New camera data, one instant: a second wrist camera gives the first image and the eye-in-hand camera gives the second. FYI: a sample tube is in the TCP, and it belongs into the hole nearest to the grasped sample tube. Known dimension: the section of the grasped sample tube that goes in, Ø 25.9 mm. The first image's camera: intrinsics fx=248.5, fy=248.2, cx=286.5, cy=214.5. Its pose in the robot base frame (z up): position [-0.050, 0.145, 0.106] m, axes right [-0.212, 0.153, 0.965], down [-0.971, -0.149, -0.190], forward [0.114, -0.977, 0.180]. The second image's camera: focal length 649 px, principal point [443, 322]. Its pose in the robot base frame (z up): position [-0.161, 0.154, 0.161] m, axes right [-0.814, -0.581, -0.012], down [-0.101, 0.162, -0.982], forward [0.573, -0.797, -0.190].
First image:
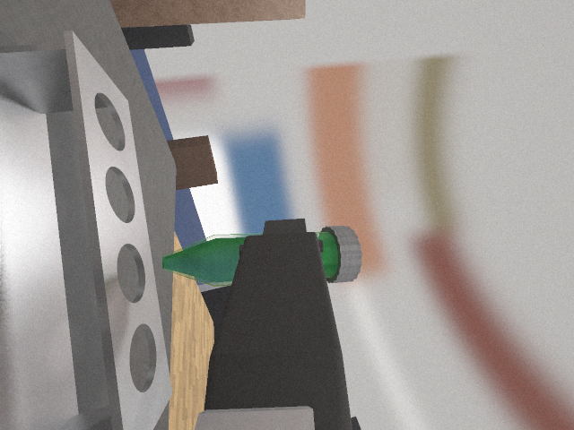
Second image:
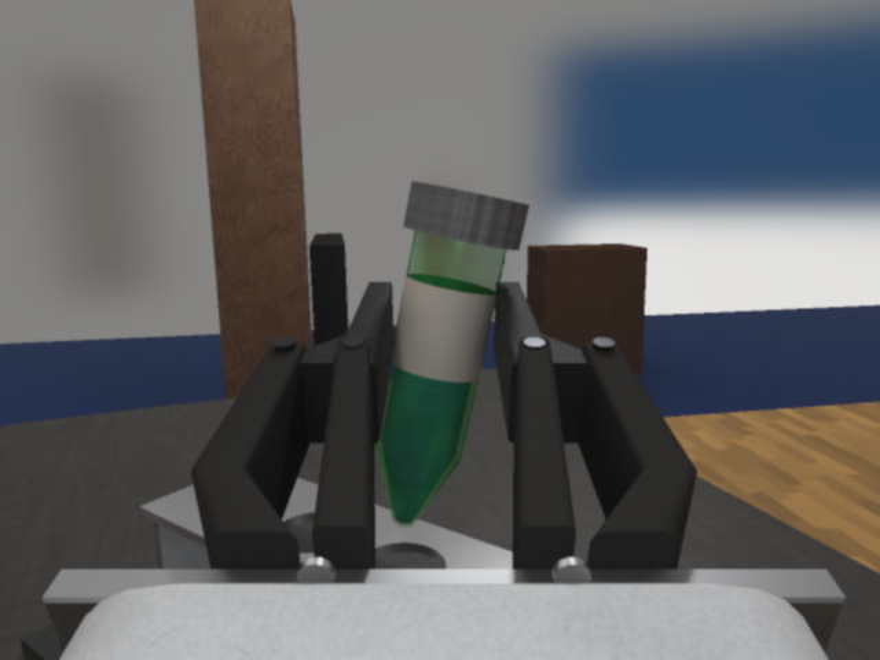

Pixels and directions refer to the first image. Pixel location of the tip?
[163, 262]
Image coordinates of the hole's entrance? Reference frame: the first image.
[132, 272]
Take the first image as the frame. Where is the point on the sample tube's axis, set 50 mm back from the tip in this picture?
[266, 257]
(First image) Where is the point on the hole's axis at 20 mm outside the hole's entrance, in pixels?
[178, 262]
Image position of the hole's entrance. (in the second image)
[400, 566]
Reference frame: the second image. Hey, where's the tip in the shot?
[403, 521]
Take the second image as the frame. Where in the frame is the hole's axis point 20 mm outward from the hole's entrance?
[399, 503]
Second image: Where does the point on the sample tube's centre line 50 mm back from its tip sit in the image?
[435, 361]
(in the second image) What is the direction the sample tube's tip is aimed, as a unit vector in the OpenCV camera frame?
[-0.20, 0.96, 0.18]
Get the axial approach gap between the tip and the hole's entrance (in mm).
12.4 mm
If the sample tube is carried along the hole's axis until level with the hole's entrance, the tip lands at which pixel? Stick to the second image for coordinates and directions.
[404, 559]
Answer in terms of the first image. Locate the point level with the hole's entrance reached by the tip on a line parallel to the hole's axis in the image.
[135, 268]
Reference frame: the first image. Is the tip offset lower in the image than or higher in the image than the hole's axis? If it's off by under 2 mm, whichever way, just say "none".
none
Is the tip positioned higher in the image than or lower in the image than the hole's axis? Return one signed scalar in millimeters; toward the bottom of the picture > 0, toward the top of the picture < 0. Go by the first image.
-1.5
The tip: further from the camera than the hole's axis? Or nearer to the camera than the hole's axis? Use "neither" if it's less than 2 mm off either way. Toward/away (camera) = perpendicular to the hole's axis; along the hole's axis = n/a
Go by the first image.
further
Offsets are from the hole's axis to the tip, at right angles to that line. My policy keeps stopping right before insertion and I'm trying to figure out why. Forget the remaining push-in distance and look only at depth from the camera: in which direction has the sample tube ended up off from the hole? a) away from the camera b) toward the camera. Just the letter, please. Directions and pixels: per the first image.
a
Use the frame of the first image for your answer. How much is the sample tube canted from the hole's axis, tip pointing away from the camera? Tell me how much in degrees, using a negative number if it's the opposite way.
-7
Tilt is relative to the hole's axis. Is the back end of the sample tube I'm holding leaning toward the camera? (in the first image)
No.
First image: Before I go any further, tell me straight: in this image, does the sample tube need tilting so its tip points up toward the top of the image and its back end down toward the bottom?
No
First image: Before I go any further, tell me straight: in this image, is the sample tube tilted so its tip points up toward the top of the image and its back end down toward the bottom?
Yes
